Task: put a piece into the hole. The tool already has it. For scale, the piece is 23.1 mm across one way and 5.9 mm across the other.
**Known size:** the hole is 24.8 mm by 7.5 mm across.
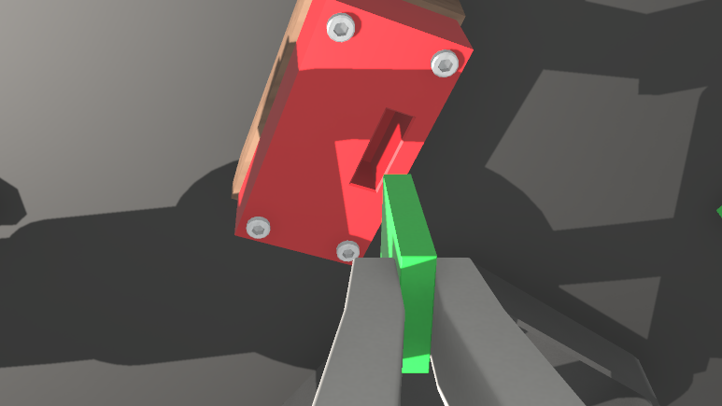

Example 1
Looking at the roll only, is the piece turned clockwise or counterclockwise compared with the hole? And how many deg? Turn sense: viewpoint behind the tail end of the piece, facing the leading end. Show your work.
Across its leading end, its midline runs from (381, 222) to (408, 222)
Matched to the hole, that would run from (382, 218) to (407, 227)
So it's rolled about 21° counterclockwise
=> 21° counterclockwise

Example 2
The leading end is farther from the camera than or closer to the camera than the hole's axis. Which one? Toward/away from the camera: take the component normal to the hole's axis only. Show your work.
Leading end at (394, 222), hole at (381, 152)
Gap along the axis ≈ 37.7 mm
Pushed straight in, it lands at (375, 135)
Its miss has a component of 17.9 px closer to the camera
Scale that way ≈ 3.16 px/mm
Offset = 17.9 / 3.16 = 5.7 mm
=> Closer

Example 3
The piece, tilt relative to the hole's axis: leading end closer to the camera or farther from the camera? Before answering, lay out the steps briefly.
Leading end at (394, 222)
30 mm back along its center line: (410, 295)
If it were straight, that would be at (417, 324)
The difference has a component of 26.3 px closer to the camera
At about 3.92 px/mm, that's 26.3 / 3.92 = 6.7 mm
Its tail end leans asin(6.7 / 30) = 13° that way, so its leading end points farther from the camera
=> Farther

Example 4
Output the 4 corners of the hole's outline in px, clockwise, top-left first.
(387, 109), (413, 118), (375, 191), (351, 184)

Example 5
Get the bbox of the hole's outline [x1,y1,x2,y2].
[351, 109, 413, 191]

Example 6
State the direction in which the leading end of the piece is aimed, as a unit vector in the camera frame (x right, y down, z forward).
[0.00, -0.37, 0.93]

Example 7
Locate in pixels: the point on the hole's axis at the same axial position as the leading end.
(401, 241)
